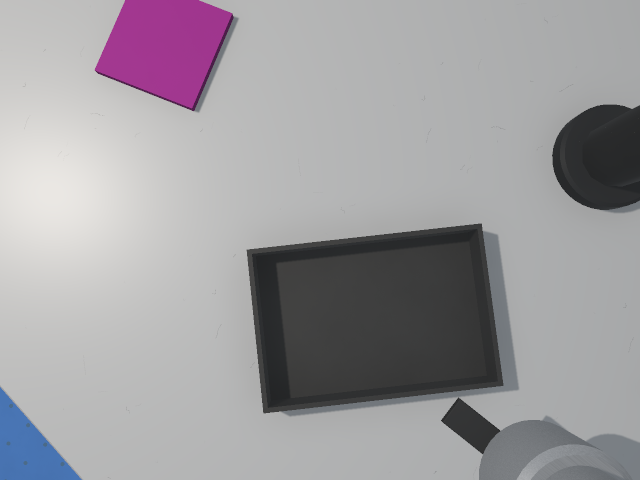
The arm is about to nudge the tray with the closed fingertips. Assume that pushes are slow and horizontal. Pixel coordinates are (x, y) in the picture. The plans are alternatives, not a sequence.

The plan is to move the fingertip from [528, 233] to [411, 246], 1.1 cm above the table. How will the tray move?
It slides, and turns counterclockwise by about 20° (seen from above).

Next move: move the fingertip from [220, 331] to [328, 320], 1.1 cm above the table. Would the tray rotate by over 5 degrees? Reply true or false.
false

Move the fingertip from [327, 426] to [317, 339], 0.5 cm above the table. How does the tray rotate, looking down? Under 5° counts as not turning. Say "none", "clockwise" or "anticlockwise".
clockwise

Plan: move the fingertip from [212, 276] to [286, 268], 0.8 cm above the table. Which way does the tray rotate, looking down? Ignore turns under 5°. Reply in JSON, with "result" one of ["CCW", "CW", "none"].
{"result": "CW"}

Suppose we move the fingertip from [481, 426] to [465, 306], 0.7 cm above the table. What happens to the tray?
It slides, and turns counterclockwise by about 30° (seen from above).

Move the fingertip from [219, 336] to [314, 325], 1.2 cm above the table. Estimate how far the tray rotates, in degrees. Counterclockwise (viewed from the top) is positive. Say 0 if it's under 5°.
0

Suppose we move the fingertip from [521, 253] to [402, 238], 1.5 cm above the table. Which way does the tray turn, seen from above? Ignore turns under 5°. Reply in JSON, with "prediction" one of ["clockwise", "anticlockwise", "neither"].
{"prediction": "anticlockwise"}

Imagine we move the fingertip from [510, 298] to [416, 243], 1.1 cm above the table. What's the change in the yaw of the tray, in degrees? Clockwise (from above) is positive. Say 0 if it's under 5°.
-27

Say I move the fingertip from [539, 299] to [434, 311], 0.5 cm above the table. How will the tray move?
It slides along with almost no turn.
